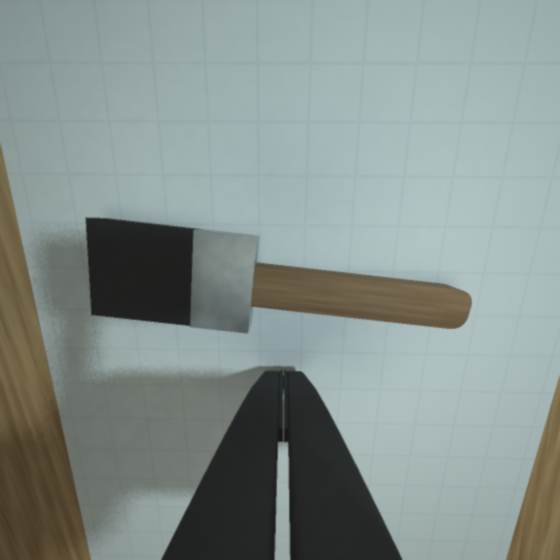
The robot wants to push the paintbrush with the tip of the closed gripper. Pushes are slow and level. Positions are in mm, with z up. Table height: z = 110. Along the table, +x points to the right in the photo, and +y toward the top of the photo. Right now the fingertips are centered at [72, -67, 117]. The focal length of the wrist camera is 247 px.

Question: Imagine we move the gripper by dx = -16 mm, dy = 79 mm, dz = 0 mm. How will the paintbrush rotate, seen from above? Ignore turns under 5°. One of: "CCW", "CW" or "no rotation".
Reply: CCW

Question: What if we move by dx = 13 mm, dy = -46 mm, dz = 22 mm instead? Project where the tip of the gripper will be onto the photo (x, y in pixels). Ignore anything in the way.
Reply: [311, 497]

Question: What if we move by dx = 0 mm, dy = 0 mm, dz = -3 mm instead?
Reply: [283, 371]
